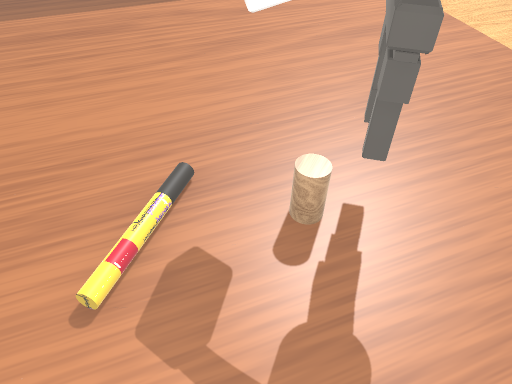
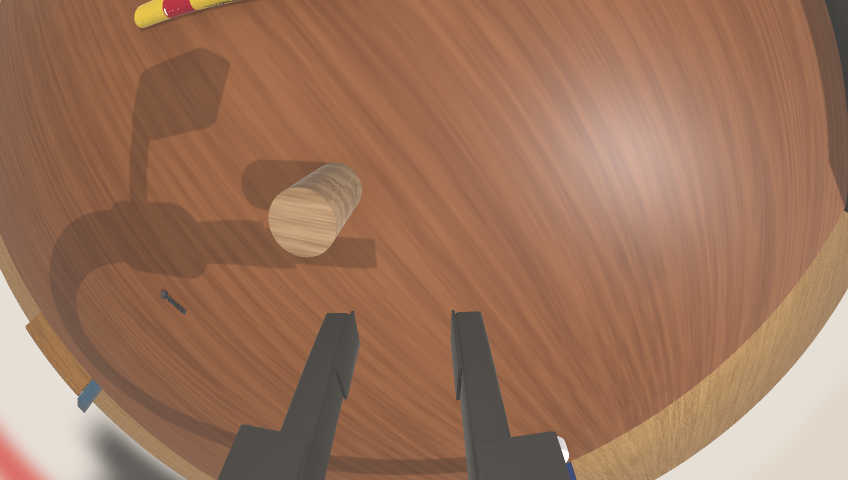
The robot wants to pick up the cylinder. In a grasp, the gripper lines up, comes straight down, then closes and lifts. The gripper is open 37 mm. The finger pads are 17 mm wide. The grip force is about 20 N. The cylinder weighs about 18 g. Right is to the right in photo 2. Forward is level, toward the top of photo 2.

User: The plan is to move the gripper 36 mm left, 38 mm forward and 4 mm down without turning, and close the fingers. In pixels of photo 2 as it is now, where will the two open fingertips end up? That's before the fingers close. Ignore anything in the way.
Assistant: [257, 235] and [349, 232]

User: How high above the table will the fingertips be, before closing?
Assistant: 53 mm

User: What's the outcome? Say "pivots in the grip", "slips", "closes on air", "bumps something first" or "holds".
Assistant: closes on air
